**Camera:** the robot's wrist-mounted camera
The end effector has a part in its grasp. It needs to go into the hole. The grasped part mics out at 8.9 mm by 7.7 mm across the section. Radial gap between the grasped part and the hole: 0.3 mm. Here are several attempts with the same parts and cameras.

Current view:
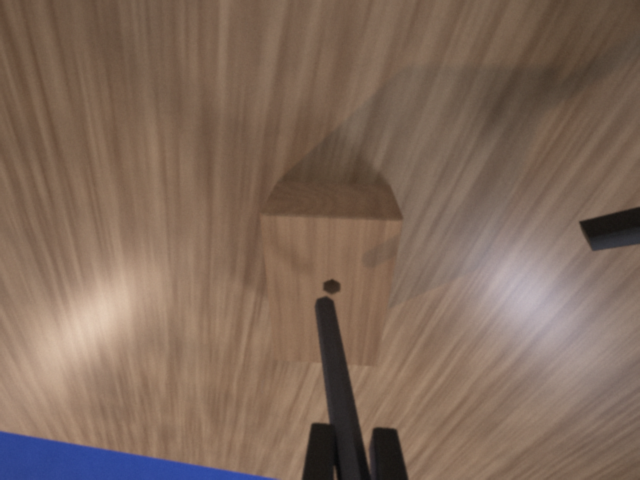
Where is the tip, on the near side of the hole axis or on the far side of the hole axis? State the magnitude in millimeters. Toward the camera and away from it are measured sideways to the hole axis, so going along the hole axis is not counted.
near side, 0.4 mm

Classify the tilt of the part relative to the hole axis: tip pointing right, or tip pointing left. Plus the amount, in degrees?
left, 10 degrees
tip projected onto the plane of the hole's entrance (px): (325, 286)

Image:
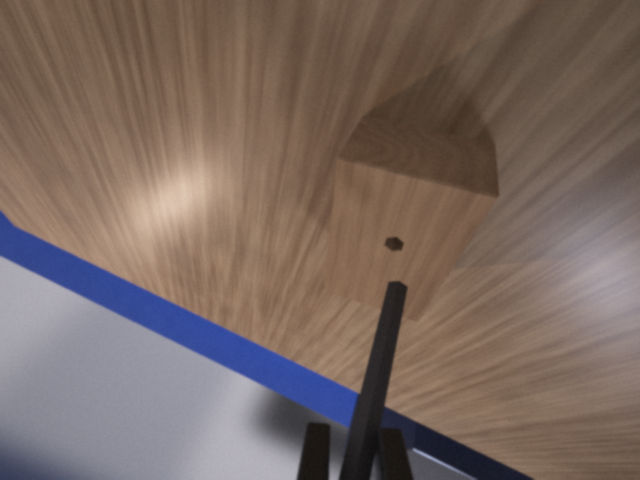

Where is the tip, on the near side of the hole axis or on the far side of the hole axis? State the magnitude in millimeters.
near side, 0.8 mm

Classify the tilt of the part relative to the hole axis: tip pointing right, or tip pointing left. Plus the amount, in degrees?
0 degrees
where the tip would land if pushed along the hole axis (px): (406, 246)

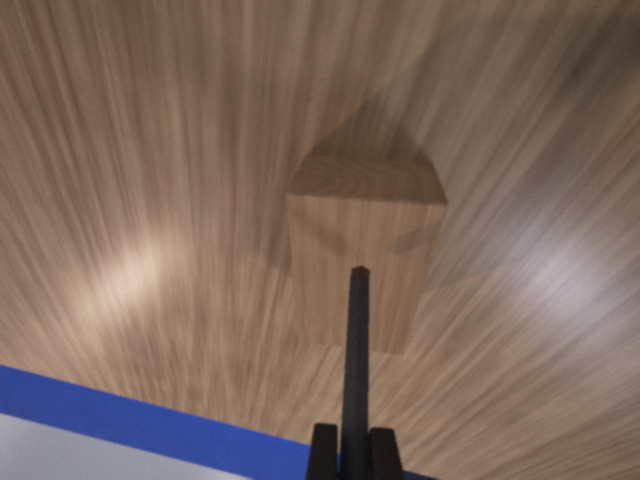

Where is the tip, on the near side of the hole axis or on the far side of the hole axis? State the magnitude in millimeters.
near side, 5.5 mm

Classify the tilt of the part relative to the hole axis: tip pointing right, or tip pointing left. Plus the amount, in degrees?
left, 1 degree
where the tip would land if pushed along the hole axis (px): (360, 264)

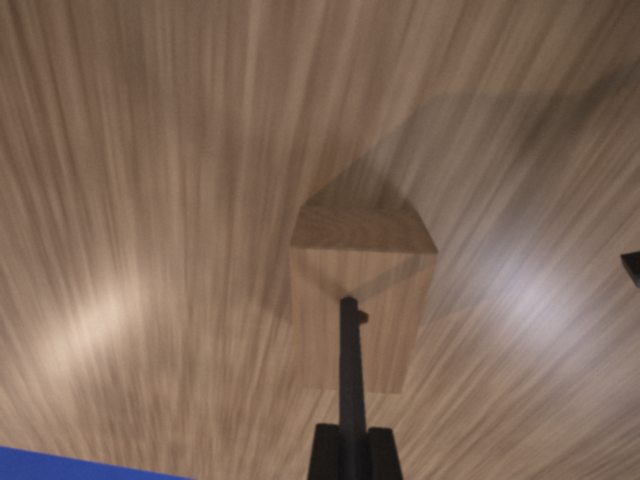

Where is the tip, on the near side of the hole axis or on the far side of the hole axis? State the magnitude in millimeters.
near side, 10.2 mm

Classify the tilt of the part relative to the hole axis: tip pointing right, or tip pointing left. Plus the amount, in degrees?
0 degrees
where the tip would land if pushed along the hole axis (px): (348, 301)

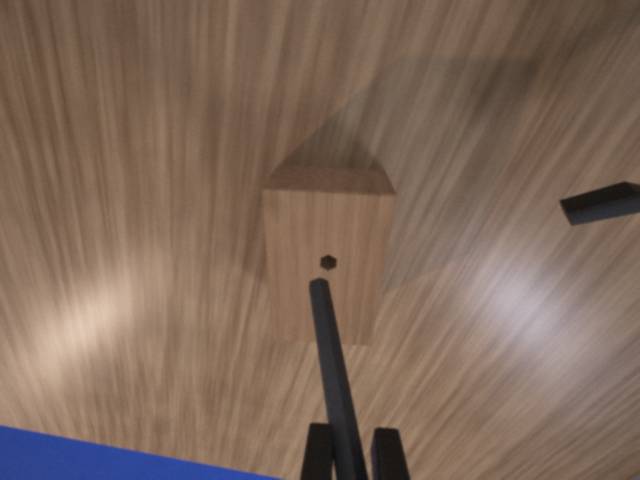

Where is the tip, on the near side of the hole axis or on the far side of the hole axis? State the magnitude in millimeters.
near side, 6.0 mm

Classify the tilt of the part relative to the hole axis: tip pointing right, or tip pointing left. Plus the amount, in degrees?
left, 13 degrees
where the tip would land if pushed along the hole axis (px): (321, 252)

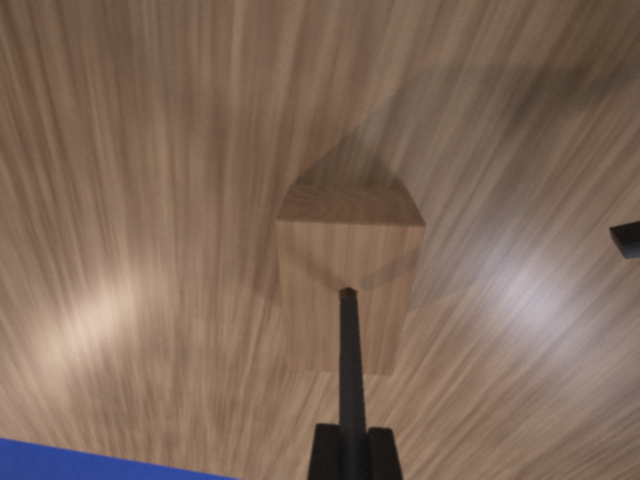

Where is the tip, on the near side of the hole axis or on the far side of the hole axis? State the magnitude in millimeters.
0.0 mm

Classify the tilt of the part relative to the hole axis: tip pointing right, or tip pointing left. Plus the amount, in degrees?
0 degrees
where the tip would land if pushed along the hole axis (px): (348, 295)
